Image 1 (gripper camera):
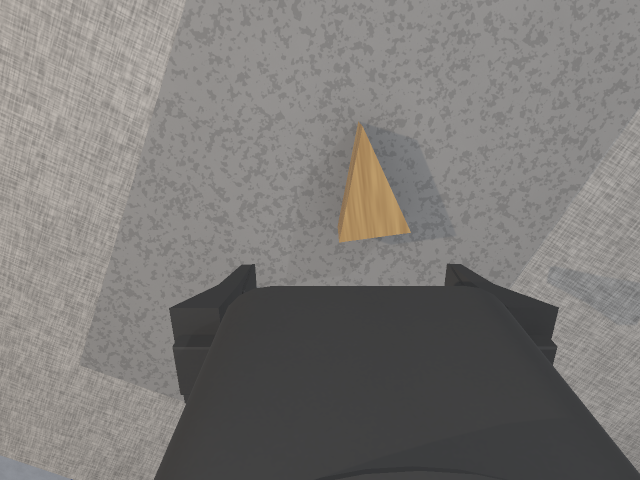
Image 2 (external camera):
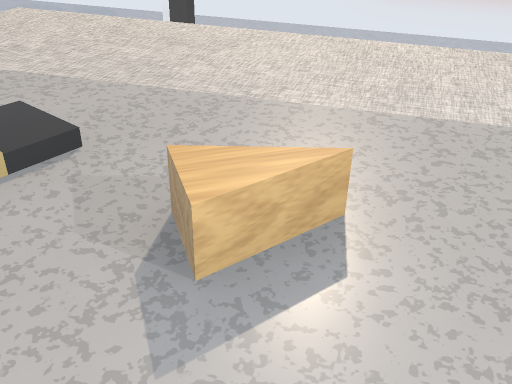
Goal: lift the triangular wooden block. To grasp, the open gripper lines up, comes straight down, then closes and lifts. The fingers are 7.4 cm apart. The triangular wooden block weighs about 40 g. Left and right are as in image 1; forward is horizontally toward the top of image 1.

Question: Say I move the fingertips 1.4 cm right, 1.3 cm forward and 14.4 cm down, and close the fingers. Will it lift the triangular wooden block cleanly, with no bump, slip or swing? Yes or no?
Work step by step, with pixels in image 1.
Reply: Open fingertips: (306, 170) and (411, 169)
Their height above the table: 1.4 cm
Way in: clear.
The fingers overlap it by 2.1 cm from their tips.
Width at the pads: 2.5 cm
Once gripped, the pads press on it about 20° from head-on.
Weight: about 40 g
Center of mass: (368, 196), 1.8 cm horizontally from the middle of where it's gripped
The pads can hold that.
Answer: Yes
